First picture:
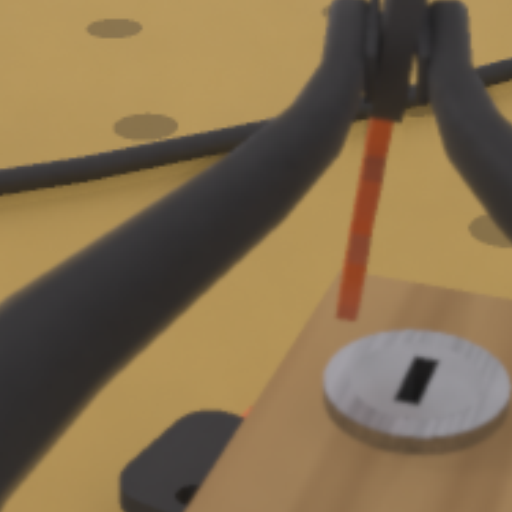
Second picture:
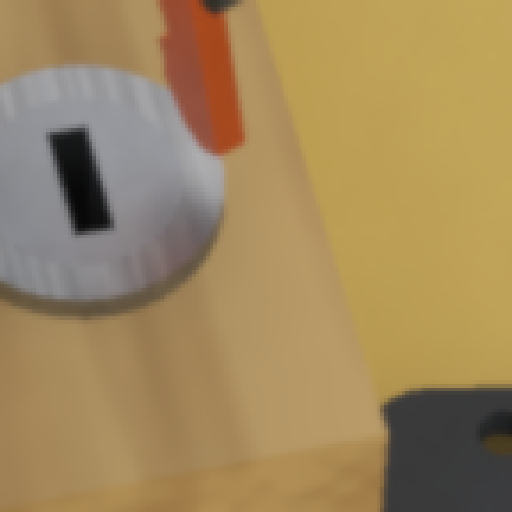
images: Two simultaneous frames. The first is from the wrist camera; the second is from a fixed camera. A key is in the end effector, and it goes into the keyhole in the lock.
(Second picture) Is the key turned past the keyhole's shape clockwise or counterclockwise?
counterclockwise
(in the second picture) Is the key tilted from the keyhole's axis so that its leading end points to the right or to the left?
right
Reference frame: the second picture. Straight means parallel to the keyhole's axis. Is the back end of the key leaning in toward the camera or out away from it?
toward
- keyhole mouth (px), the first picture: (416, 380)
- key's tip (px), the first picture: (346, 314)
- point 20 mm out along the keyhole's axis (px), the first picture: (424, 215)
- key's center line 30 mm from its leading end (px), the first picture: (391, 61)
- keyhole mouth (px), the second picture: (80, 181)
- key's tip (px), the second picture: (206, 128)
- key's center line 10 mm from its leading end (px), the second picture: (192, 48)
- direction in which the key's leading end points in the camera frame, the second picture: [0.06, 0.38, 0.92]
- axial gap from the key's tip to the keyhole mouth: 5.5 mm
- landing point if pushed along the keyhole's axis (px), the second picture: (205, 176)
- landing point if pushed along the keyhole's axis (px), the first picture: (345, 358)
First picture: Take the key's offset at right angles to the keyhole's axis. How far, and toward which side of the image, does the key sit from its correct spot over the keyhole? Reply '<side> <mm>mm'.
left 7.9mm
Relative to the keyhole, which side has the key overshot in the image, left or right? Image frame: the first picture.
Left
